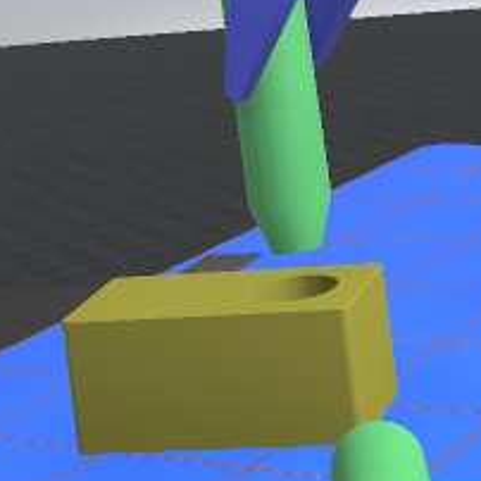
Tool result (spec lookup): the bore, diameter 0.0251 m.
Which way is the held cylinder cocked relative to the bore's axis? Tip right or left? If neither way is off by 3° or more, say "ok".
ok
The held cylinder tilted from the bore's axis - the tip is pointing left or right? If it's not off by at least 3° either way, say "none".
none
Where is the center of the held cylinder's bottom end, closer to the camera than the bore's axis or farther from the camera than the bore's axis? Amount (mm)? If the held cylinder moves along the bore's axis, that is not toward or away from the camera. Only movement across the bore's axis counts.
Can't tell exactly from this view: somewhere between 9.0 mm closer and 2.0 mm farther. A closer look or another angle would help.
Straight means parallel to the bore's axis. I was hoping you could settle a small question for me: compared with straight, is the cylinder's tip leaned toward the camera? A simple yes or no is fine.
Yes
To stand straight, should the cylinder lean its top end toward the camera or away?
toward
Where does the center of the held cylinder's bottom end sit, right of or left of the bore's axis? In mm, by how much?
1.4 mm right
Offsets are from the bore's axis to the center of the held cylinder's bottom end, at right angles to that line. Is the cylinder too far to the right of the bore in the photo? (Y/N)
Y
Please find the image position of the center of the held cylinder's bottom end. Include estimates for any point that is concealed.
(297, 250)
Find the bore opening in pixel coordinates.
(296, 287)
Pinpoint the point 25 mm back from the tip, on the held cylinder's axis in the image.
(285, 166)
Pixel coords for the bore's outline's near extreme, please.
(298, 299)
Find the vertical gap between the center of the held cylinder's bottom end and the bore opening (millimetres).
11.6
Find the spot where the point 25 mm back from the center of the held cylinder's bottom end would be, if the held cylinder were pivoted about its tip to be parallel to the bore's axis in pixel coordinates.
(286, 168)
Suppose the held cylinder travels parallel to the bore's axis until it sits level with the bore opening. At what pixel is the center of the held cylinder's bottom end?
(301, 288)
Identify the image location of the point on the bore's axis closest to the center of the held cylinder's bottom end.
(292, 249)
